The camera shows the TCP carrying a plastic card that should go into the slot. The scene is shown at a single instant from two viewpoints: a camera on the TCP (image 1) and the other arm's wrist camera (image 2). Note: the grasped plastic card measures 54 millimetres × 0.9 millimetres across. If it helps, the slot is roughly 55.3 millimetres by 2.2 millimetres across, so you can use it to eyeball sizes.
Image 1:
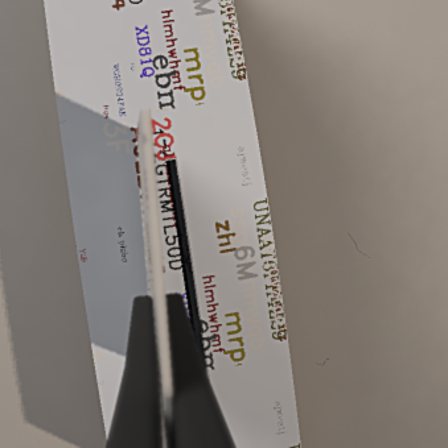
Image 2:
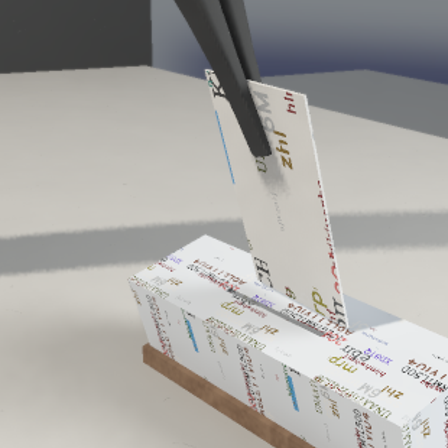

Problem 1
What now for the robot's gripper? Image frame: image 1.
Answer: Twist the plastic card 4° counterclockwise, as seen from its back end. Move the plastic card 0.9 cm right and 0.7 cm down in the image. Then push it straight in.
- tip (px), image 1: [148, 254]
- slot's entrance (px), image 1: [189, 281]
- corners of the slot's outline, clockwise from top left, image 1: [166, 161], [175, 160], [210, 392], [200, 394]
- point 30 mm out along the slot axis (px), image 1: [200, 310]
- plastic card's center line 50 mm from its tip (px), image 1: [155, 304]
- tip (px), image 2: [300, 302]
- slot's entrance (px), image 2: [272, 310]
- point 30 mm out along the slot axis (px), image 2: [257, 242]
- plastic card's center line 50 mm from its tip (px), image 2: [274, 183]
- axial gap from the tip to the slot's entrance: 0.2 cm
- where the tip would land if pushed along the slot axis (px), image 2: [301, 306]
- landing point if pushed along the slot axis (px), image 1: [148, 253]

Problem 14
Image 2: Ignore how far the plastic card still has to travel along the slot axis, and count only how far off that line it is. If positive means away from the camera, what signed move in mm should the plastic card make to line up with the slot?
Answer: +2 mm

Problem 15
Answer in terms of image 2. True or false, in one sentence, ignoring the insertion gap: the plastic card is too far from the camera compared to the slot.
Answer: False, it is not too far from the camera.
